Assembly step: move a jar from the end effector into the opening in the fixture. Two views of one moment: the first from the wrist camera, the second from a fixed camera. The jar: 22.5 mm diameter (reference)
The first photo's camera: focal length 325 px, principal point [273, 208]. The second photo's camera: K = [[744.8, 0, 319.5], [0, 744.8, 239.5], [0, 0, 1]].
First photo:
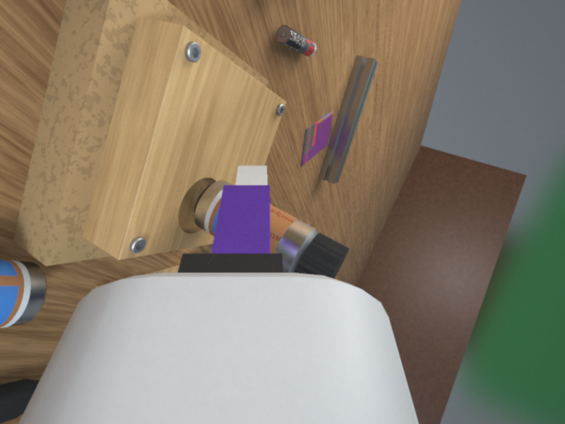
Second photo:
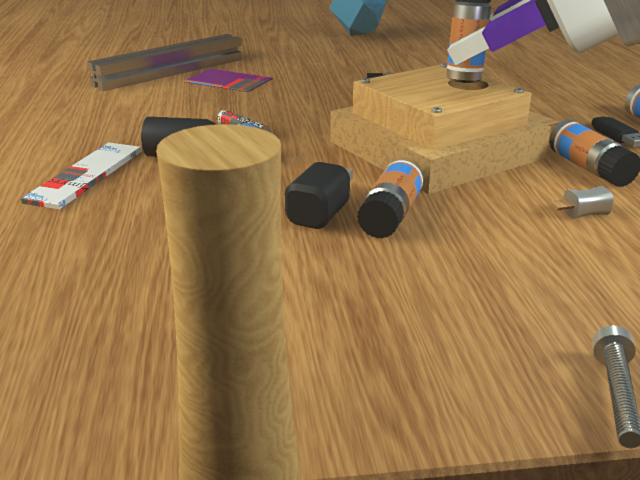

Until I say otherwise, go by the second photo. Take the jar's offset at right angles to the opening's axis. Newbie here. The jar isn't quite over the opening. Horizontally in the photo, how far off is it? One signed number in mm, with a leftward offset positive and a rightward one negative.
+2.9 mm
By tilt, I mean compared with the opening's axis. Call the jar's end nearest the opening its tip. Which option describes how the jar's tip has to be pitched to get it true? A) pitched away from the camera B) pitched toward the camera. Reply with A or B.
A
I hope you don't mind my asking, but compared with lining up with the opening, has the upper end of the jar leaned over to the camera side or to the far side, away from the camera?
Far side
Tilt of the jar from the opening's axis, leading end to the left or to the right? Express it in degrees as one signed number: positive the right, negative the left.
-1
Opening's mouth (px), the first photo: [200, 206]
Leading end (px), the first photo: [209, 202]
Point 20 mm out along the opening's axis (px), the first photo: [238, 224]
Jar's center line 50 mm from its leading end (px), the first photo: [312, 260]
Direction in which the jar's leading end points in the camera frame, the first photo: [-0.84, -0.45, 0.31]
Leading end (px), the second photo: [463, 80]
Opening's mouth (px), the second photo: [468, 84]
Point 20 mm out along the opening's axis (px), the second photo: [471, 52]
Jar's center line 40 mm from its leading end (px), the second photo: [471, 14]
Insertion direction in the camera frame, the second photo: [-0.01, 0.88, 0.48]
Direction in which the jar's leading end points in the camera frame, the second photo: [-0.04, 0.93, 0.38]
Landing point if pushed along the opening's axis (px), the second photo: [463, 84]
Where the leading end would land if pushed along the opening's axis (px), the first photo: [204, 199]
